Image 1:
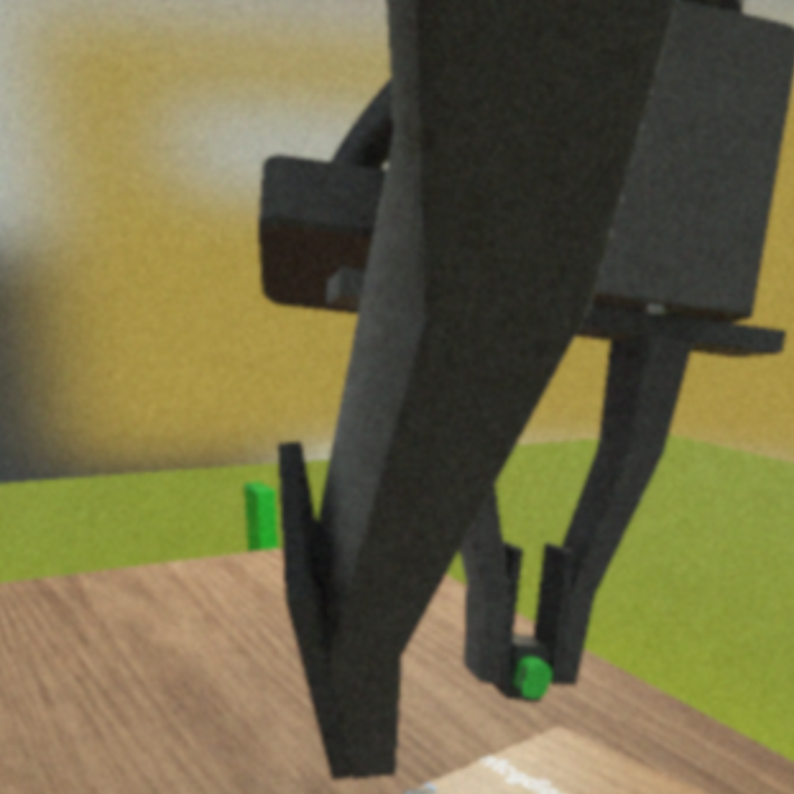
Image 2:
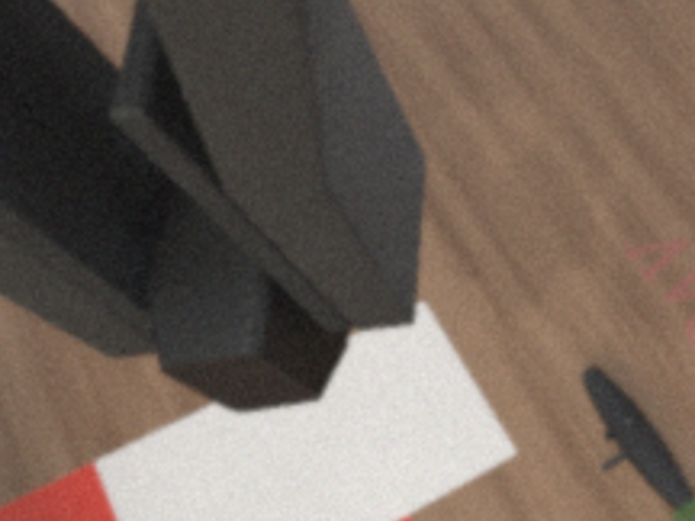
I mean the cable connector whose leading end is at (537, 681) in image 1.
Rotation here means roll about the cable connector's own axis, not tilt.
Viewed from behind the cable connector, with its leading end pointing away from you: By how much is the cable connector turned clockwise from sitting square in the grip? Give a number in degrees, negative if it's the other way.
-6
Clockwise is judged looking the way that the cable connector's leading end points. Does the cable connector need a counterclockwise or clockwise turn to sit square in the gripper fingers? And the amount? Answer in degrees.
6° clockwise
